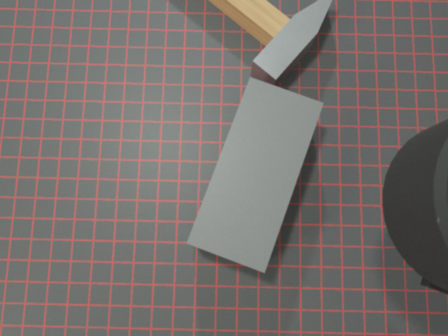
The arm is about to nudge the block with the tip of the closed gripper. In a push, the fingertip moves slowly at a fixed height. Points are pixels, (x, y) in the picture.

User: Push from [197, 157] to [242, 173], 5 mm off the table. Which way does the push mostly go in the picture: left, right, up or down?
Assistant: right

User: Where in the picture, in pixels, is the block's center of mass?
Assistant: [254, 175]

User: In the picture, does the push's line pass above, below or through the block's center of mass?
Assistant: Through it

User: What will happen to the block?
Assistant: It slides along with almost no turn.
